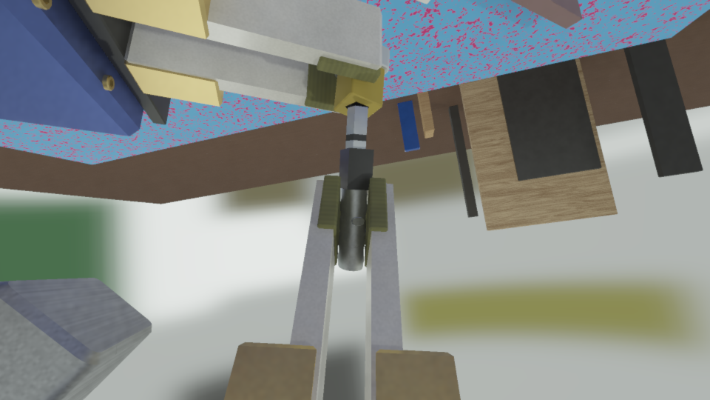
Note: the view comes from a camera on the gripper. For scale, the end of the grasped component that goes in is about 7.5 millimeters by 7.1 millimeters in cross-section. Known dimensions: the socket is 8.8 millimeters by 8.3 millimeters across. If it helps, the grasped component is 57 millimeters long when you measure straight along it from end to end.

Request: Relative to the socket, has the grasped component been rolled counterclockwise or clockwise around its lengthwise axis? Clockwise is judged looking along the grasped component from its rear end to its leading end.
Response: Counterclockwise
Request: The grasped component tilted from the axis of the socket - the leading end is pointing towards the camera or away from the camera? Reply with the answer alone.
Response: Towards
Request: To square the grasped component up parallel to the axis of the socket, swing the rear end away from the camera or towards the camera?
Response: Towards
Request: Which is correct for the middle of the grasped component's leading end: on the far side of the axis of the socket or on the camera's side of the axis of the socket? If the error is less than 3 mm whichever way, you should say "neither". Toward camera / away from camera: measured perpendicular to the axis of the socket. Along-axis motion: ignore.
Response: Camera's side
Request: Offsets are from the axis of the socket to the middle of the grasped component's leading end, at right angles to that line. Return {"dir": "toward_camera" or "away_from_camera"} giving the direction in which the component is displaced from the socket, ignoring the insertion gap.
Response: {"dir": "toward_camera"}
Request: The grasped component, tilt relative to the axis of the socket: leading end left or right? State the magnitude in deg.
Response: Left, 2°
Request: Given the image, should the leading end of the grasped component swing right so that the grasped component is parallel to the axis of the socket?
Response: Yes
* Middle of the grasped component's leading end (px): [358, 108]
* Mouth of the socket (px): [357, 108]
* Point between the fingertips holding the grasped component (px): [354, 199]
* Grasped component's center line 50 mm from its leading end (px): [351, 248]
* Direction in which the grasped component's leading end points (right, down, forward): [0.05, -0.99, -0.09]
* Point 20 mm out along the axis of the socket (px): [352, 159]
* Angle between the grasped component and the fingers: 44°
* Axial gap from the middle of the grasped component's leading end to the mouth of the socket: 2.4 mm
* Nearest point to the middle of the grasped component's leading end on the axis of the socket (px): [356, 114]
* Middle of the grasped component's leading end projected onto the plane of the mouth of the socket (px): [359, 102]
